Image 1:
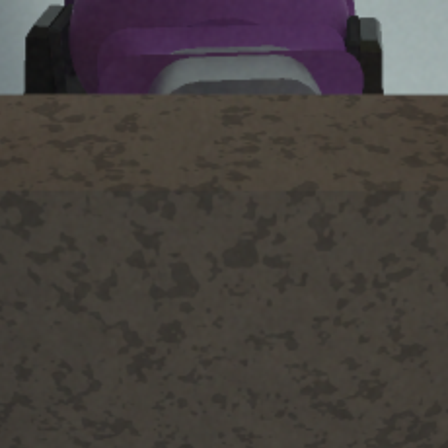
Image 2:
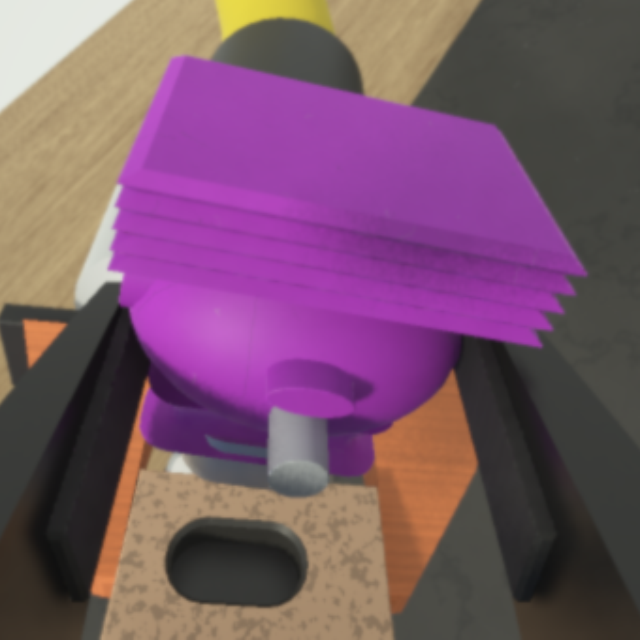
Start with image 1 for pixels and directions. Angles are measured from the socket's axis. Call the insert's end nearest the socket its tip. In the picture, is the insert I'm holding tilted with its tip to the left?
No
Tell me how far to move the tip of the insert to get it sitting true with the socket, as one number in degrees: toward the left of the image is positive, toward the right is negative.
7°
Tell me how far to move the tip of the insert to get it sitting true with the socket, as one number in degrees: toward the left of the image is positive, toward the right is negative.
7°
